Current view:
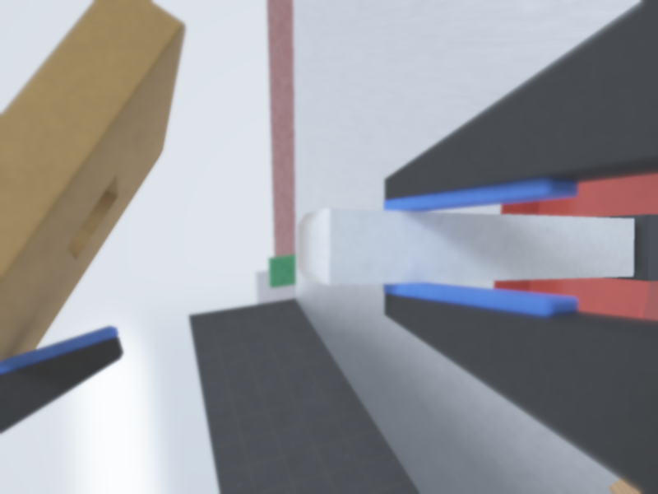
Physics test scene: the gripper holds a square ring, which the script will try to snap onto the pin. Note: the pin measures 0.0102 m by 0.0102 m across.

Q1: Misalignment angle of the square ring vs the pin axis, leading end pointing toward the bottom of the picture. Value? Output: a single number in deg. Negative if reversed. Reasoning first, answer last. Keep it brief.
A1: Leading end at (95, 219)
10 mm back along its center line: (21, 181)
If it were straight, that would be at (8, 217)
The difference has a component of 37.2 px toward the top of the picture
At about 7.72 px/mm, that's 37.2 / 7.72 = 4.8 mm
Its tail end leans asin(4.8 / 10) = 29° that way, so its leading end points toward the bottom of the picture
Final answer: +29
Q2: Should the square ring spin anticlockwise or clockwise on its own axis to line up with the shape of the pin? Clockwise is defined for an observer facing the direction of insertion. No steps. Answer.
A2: Clockwise
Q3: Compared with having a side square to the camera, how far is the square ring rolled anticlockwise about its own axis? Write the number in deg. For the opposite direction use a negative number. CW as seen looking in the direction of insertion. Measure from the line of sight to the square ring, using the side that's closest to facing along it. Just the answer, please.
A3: +9
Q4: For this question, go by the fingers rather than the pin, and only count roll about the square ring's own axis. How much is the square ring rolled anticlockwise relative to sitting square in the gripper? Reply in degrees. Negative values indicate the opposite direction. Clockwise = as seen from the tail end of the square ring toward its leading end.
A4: -3
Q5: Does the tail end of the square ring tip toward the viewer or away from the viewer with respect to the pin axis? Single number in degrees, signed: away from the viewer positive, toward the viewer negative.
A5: +4
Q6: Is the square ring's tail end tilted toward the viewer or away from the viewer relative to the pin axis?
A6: Away
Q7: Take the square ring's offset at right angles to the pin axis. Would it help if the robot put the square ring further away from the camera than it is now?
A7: No
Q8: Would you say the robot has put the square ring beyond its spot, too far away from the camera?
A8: Yes
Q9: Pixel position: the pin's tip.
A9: (304, 246)
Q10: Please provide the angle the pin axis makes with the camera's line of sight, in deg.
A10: 72°
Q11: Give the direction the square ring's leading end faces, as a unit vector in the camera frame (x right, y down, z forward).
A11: [0.83, 0.48, 0.27]
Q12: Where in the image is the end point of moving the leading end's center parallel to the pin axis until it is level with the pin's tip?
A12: (289, 223)
